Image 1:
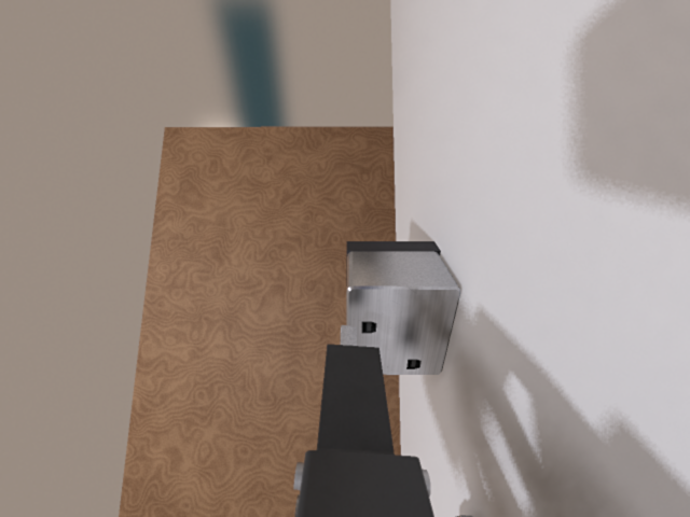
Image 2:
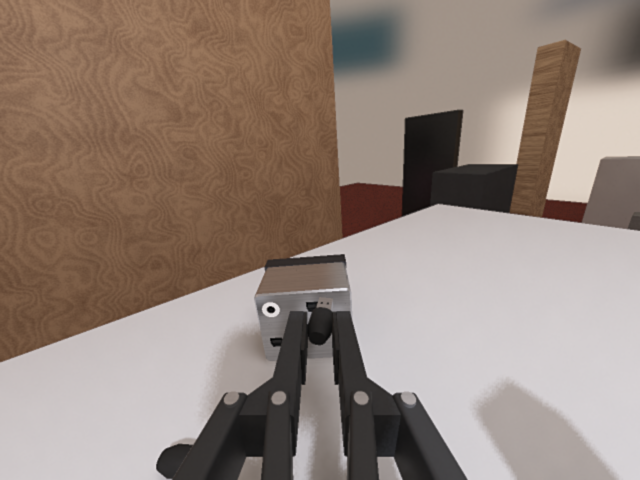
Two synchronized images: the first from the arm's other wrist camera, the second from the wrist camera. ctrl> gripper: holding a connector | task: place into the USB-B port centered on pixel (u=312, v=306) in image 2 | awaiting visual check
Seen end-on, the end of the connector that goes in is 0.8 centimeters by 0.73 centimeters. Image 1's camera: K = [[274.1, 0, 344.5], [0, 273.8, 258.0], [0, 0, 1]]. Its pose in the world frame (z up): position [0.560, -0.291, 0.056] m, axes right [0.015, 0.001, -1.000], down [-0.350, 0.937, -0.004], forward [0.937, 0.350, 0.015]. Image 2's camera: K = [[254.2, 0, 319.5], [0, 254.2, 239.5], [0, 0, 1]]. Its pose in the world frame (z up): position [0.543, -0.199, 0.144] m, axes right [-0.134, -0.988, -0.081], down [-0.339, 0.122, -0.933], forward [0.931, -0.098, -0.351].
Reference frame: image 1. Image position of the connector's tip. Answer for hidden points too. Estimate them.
(348, 330)

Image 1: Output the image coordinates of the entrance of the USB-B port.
(369, 327)

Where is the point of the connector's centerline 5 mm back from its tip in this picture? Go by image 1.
(348, 339)

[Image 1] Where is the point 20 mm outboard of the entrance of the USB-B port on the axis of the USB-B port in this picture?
(371, 357)

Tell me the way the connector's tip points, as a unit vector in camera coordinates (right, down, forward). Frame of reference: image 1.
[0.01, -0.62, 0.79]

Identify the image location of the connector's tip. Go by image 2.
(326, 302)

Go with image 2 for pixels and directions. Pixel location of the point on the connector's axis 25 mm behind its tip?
(318, 332)

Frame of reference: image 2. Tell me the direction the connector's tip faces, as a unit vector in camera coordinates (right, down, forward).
[0.17, -0.36, 0.92]

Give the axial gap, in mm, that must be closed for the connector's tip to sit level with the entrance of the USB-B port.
13 mm

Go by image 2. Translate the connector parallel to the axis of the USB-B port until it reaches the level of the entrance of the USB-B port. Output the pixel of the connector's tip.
(325, 291)

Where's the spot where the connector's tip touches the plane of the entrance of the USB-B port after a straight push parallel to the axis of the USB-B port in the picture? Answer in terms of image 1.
(348, 313)

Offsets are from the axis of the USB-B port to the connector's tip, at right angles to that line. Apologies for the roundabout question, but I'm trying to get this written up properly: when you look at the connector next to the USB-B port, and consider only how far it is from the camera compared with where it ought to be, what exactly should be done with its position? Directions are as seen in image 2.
Move it farther from the camera

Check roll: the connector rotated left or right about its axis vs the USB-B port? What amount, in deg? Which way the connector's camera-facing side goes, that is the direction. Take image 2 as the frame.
Right, 5°

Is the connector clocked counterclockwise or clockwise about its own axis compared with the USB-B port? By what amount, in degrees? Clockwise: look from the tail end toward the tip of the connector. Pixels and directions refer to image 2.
Clockwise, 5°

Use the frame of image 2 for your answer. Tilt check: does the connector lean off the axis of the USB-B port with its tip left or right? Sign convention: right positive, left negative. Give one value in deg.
10

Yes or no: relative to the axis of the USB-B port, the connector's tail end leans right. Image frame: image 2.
No

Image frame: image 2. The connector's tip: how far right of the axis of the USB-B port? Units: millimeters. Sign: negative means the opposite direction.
8
